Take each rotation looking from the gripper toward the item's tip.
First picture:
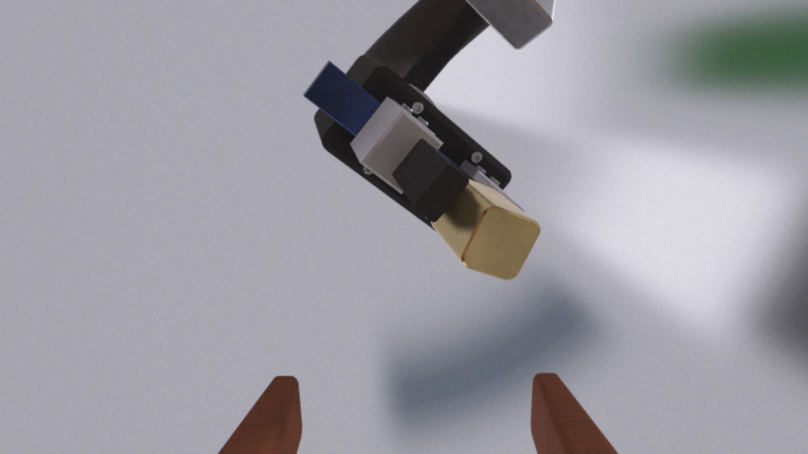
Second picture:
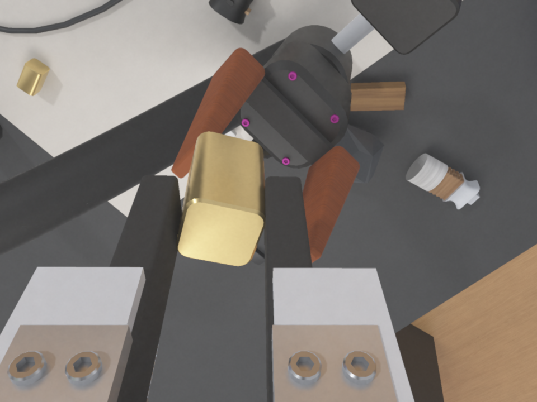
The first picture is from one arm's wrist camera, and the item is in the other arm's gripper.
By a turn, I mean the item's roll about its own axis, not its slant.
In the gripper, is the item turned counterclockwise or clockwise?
clockwise
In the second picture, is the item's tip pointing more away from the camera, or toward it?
away
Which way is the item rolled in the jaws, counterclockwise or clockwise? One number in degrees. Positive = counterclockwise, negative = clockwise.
-16
